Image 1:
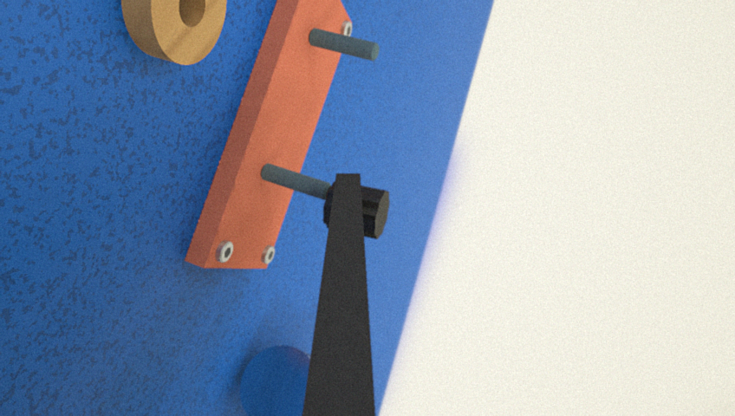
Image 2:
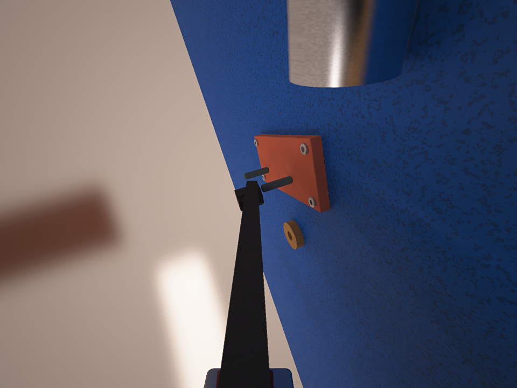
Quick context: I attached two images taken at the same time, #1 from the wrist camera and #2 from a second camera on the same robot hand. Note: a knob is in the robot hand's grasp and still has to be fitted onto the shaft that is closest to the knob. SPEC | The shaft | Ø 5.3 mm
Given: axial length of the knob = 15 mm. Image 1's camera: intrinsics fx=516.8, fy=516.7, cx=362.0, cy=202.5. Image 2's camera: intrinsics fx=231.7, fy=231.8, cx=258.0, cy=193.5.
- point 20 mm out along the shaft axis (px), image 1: x=392, y=212
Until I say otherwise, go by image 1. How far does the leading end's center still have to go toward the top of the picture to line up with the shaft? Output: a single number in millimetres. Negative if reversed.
3.0
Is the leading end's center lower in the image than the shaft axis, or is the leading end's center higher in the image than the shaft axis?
lower
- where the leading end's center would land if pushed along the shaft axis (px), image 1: x=323, y=201
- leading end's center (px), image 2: x=260, y=193
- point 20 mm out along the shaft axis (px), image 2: x=232, y=198
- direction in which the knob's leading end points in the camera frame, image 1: [-0.94, -0.20, 0.27]
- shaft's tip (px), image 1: x=328, y=192
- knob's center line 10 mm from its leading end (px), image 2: x=245, y=198
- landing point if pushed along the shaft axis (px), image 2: x=264, y=192
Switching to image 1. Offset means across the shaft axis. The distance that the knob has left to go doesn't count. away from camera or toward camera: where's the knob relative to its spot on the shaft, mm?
toward camera, 1.7 mm
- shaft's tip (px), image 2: x=262, y=188
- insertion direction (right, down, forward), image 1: [-0.92, -0.30, 0.24]
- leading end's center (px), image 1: x=331, y=204
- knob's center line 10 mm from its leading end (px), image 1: x=364, y=210
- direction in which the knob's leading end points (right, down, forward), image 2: [0.94, -0.30, 0.14]
